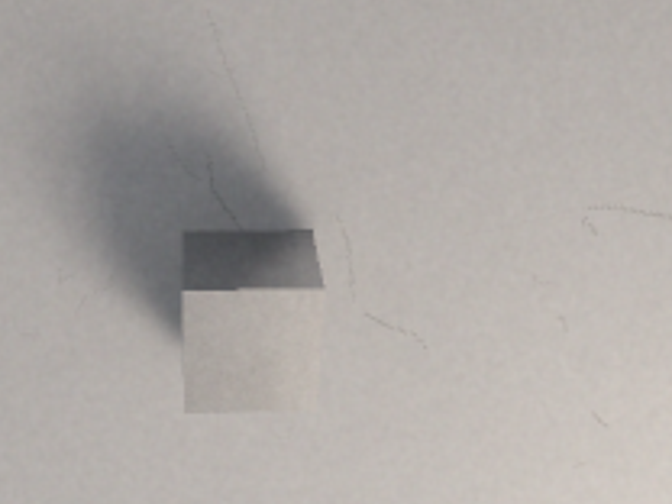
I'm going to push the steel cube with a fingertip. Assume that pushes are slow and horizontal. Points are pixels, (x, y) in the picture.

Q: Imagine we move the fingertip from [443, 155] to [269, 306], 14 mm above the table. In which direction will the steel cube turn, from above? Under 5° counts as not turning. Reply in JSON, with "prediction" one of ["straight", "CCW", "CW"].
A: {"prediction": "straight"}
